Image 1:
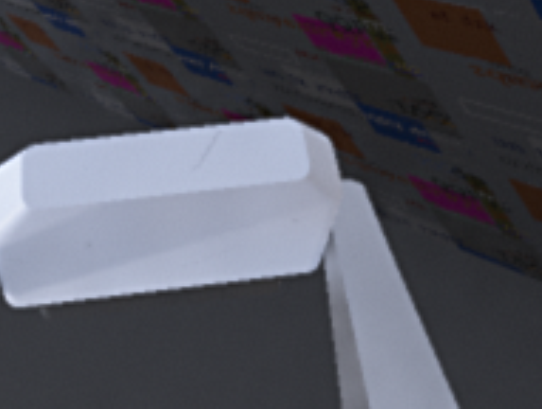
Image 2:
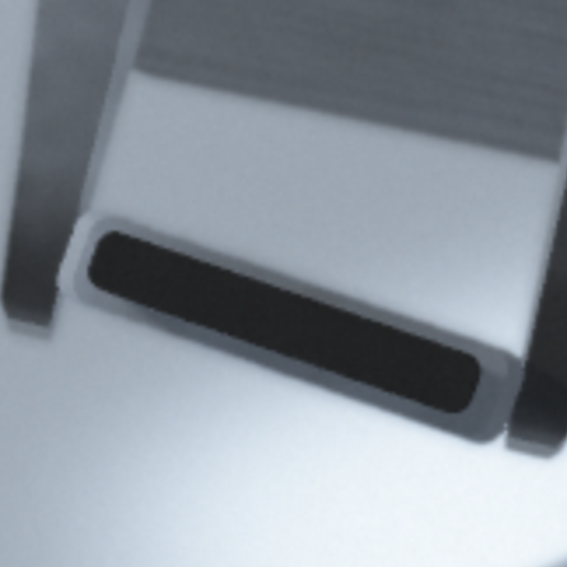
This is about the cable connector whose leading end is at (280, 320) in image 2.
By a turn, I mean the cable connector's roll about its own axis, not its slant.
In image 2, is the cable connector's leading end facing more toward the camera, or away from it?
Toward
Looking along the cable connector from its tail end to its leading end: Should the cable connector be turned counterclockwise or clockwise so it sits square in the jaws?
Clockwise
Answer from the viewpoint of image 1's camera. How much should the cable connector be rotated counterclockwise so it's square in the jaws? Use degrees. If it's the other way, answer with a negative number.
-6
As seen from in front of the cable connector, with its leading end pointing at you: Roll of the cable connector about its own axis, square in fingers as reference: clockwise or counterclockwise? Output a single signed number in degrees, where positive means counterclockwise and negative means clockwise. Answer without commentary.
-6
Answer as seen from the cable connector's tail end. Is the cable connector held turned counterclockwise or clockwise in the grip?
Counterclockwise
